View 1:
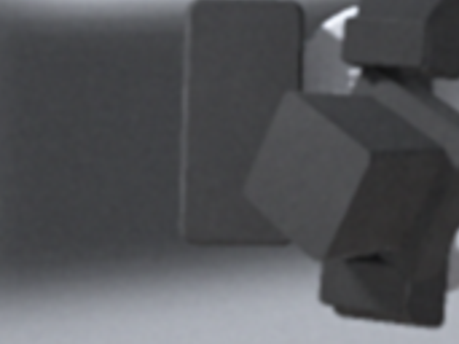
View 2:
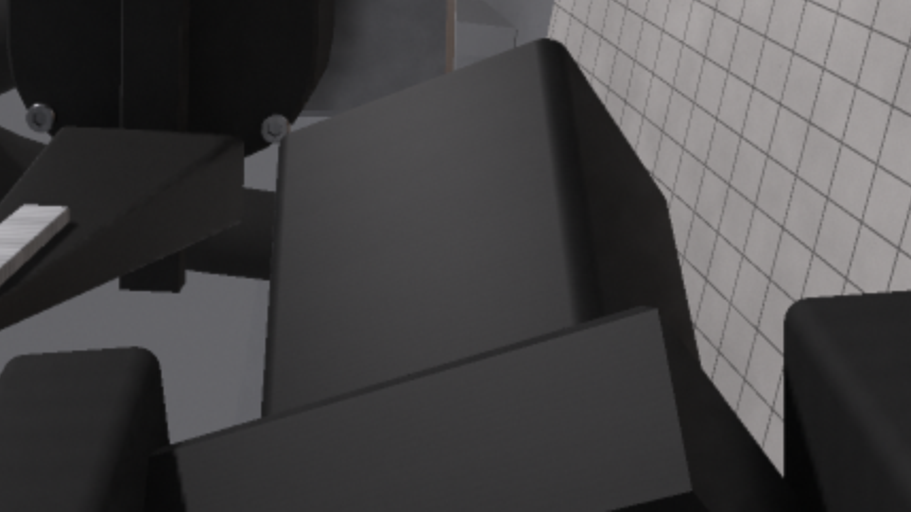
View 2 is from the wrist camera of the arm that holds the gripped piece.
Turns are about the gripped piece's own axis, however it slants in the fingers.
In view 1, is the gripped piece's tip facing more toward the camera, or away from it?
Toward
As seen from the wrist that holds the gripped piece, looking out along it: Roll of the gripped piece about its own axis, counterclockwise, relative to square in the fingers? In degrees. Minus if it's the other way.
25.7
